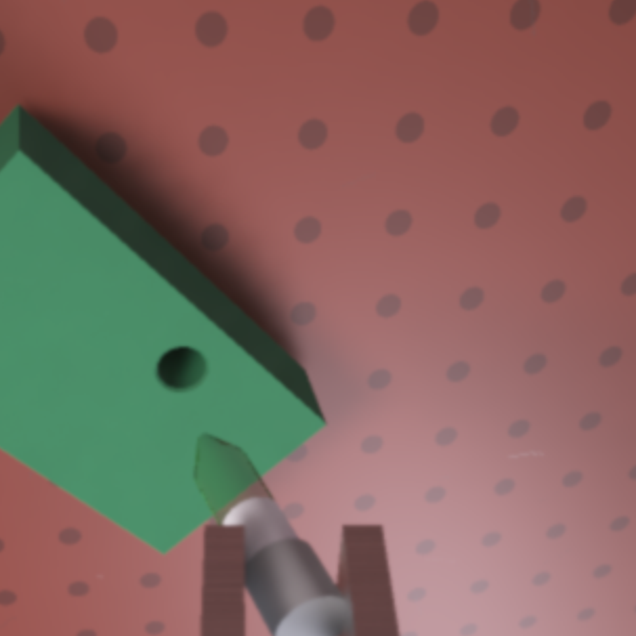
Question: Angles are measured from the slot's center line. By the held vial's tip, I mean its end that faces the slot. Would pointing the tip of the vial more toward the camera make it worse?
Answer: Yes
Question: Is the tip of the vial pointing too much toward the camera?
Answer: Yes
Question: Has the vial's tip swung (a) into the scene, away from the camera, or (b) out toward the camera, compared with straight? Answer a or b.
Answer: b
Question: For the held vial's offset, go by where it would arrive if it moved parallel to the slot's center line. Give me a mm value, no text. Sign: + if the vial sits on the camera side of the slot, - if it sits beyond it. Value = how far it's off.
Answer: 11
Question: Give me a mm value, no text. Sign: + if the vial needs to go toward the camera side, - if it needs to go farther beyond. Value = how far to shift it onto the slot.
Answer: -11
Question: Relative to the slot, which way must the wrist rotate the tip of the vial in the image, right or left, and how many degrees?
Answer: Right, 11 degrees
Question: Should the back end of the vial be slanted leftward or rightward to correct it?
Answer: It should be slanted leftward.
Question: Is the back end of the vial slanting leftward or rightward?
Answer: It slants rightward.
